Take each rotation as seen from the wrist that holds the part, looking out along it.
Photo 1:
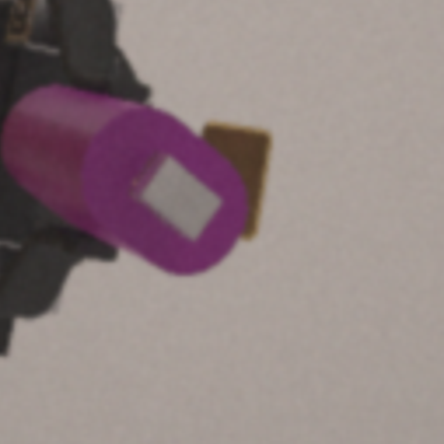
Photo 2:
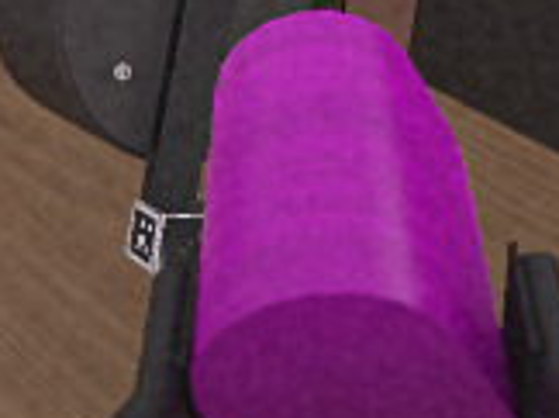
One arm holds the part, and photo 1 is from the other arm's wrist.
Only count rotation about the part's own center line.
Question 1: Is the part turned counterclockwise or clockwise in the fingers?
Counterclockwise

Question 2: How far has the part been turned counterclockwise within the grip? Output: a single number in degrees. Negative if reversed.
26
